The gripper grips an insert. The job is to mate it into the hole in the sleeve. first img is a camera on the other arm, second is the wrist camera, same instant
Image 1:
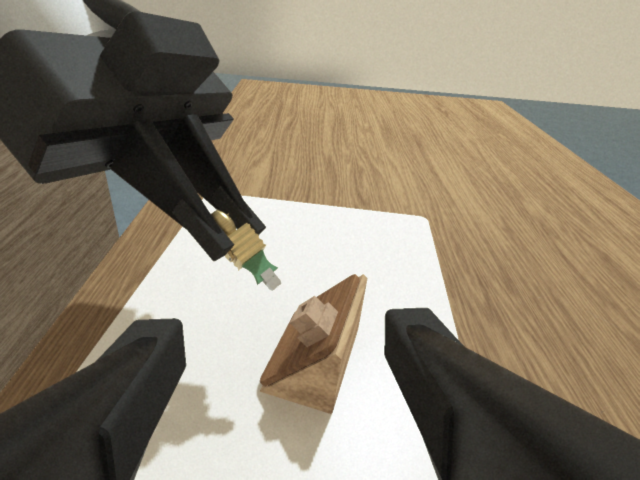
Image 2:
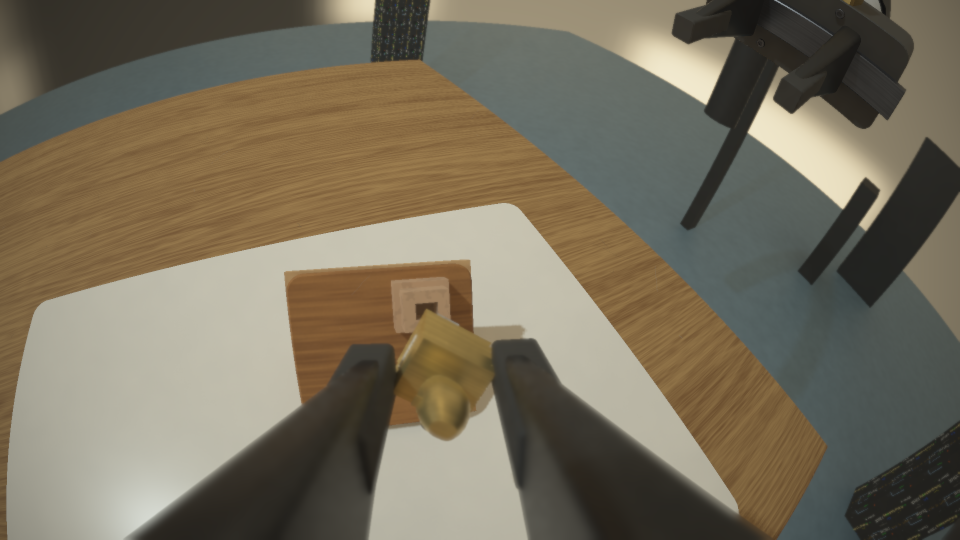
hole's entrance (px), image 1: [302, 309]
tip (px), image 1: [277, 287]
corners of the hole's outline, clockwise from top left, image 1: [301, 306], [307, 302], [303, 311], [296, 315]
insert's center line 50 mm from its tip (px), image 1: [217, 216]
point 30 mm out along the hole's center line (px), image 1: [263, 271]
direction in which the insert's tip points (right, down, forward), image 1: [0.65, 0.76, -0.04]
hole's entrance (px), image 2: [427, 311]
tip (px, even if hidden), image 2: [444, 324]
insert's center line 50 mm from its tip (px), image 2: [442, 420]
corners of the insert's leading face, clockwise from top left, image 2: [439, 314], [455, 323], [449, 333], [433, 325]
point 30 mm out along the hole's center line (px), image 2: [448, 333]
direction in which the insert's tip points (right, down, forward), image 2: [-0.07, -0.20, 0.98]
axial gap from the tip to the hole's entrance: 0.0188 m
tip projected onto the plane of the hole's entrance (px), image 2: [431, 311]
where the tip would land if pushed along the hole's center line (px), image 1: [301, 311]
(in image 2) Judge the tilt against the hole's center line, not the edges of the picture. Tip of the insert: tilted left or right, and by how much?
Right by 13°
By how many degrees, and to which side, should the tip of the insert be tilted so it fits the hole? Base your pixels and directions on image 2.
13° to the left
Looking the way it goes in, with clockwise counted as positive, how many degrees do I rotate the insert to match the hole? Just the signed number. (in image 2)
-31
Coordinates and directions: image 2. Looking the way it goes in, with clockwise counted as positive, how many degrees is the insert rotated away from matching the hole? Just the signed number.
+31
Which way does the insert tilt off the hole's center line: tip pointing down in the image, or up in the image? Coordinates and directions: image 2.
up
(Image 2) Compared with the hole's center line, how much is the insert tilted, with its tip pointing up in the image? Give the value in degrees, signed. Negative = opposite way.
5
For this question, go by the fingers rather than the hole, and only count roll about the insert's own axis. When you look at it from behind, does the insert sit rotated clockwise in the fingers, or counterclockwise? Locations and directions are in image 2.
clockwise
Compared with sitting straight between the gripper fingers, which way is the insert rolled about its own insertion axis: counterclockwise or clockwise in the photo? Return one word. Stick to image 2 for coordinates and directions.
clockwise
